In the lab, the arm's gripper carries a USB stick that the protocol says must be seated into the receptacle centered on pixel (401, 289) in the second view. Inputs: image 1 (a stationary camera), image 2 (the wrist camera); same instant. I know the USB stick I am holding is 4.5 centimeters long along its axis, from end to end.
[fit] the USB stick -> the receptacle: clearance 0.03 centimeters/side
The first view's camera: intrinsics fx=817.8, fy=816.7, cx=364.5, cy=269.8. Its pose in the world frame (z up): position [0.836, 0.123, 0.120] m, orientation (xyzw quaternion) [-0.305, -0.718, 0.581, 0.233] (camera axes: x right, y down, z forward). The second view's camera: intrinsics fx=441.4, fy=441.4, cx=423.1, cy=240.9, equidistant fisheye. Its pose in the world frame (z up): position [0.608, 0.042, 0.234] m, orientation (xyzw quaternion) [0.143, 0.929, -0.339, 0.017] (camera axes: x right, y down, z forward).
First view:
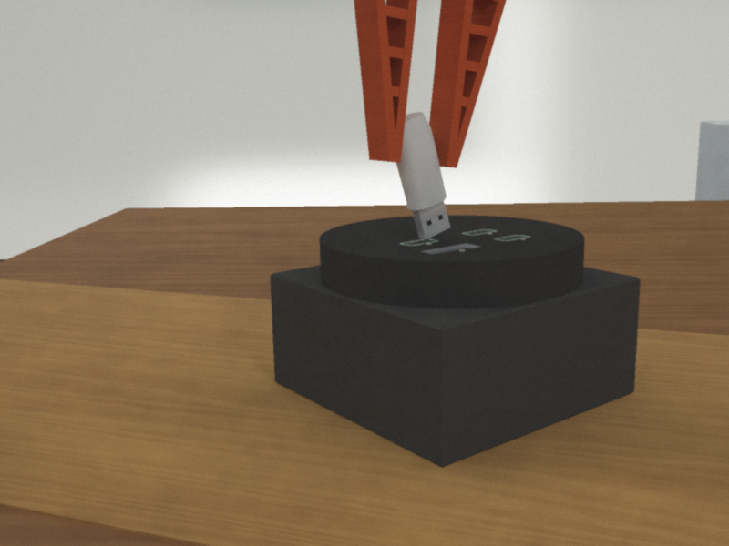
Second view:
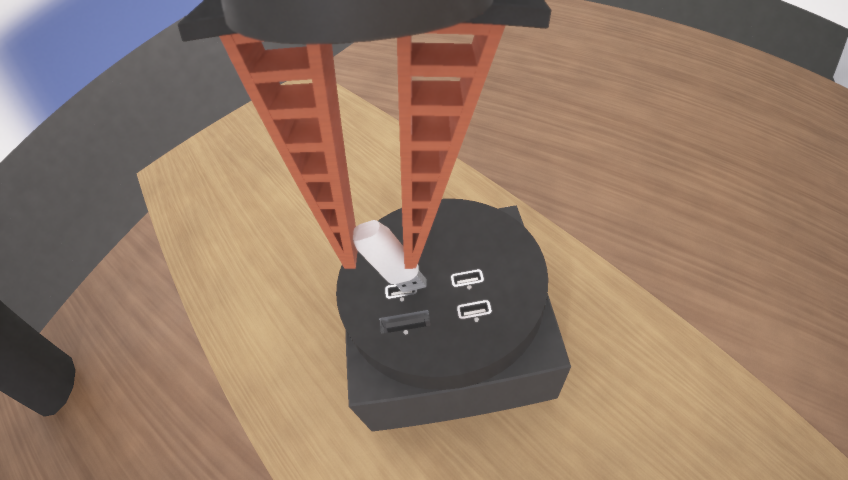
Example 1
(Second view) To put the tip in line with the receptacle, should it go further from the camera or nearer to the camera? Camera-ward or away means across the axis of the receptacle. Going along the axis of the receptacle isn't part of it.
further
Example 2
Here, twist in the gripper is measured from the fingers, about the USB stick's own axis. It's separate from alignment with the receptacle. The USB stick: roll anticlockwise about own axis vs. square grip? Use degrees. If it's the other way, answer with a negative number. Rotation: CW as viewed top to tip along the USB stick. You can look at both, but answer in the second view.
0.6
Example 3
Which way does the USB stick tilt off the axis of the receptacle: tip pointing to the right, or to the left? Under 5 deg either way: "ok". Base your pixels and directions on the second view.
right
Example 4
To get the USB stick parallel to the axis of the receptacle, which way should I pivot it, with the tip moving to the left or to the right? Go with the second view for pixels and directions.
left
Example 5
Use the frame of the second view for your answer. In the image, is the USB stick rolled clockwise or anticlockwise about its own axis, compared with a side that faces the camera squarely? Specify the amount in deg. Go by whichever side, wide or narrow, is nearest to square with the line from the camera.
clockwise, 34.5 deg
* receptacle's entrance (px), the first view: x=419, y=242
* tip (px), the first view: x=434, y=233
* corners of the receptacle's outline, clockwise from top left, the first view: x=401, y=243, x=427, y=239, x=436, y=241, x=410, y=245
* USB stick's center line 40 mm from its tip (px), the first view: x=409, y=131
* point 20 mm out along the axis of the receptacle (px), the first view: x=418, y=188
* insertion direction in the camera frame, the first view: [0.02, 0.98, 0.22]
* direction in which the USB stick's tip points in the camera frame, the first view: [0.25, 0.89, 0.38]
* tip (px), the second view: x=414, y=286
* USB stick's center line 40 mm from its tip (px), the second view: x=371, y=237
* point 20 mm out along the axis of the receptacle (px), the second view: x=393, y=264
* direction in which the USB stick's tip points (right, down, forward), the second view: [0.41, 0.55, 0.73]
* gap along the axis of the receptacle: 3 mm
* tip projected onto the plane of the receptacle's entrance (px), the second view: x=415, y=289
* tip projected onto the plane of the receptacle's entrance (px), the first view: x=434, y=240
